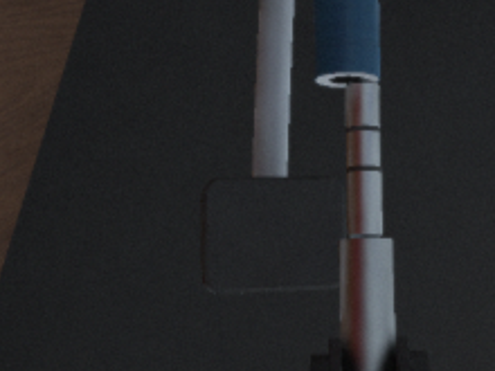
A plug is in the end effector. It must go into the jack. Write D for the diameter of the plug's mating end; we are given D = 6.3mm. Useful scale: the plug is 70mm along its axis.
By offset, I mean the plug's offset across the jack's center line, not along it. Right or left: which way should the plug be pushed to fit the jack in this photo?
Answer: It should be pushed to the left.
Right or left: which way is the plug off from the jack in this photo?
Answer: It's off to the right.
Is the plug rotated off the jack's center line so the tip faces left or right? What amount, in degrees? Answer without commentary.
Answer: 0°
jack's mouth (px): (347, 79)
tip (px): (361, 81)
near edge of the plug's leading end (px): (361, 78)
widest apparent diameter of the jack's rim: 37 px
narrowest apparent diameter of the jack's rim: 8 px
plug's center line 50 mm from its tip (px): (368, 349)
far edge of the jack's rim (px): (347, 84)
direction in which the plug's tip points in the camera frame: [-0.03, -0.99, 0.13]
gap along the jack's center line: 0.2 mm
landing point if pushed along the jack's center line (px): (361, 80)
